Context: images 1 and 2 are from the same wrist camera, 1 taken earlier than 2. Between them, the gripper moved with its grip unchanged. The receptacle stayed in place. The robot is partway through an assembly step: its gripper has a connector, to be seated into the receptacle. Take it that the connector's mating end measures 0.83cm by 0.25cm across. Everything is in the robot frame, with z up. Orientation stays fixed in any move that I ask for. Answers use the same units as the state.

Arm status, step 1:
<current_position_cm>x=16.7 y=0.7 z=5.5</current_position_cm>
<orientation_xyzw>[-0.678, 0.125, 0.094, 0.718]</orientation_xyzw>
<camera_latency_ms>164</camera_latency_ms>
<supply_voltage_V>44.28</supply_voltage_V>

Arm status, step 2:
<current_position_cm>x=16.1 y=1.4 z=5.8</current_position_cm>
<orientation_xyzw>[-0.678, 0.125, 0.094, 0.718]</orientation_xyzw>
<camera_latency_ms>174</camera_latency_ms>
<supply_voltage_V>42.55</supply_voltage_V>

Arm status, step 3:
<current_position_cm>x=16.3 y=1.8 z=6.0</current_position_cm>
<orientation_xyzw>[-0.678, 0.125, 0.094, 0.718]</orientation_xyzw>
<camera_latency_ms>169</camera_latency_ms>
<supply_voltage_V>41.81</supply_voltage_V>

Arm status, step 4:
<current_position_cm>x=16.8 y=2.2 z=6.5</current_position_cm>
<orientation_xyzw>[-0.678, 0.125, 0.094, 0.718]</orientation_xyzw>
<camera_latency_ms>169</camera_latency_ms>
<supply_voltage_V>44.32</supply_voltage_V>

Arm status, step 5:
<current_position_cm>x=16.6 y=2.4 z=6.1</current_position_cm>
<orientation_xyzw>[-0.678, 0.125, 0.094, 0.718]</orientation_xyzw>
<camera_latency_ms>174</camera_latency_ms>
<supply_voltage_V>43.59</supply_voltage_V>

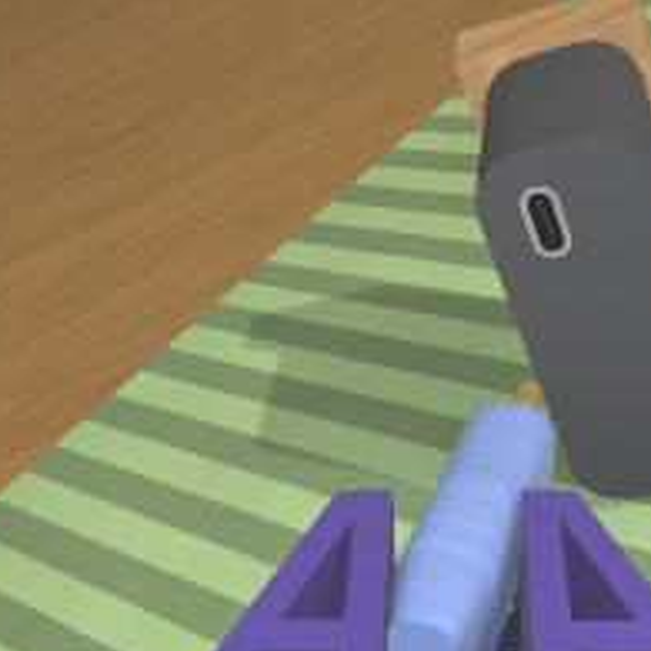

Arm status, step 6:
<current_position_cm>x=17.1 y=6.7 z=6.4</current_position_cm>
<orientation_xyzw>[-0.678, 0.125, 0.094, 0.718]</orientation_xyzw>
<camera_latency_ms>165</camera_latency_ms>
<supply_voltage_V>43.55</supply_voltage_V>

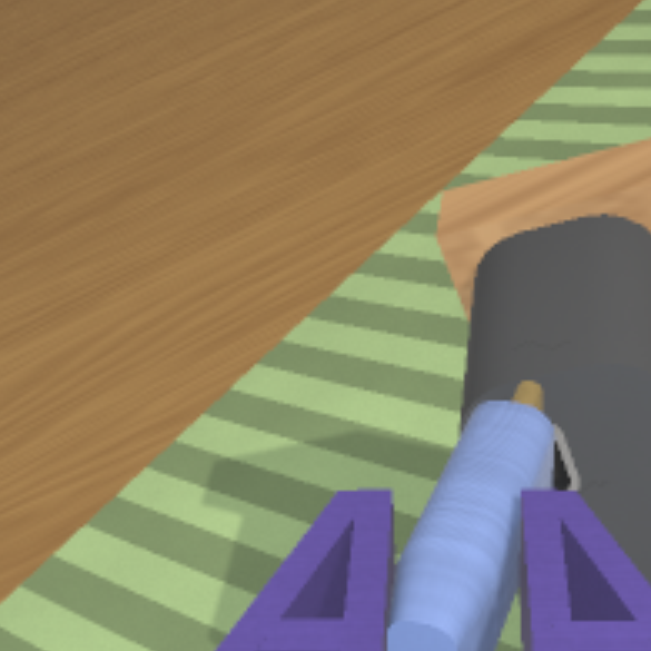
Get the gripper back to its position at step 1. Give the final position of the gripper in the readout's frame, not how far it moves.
x=16.7 y=0.7 z=5.5

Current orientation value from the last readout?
[-0.678, 0.125, 0.094, 0.718]
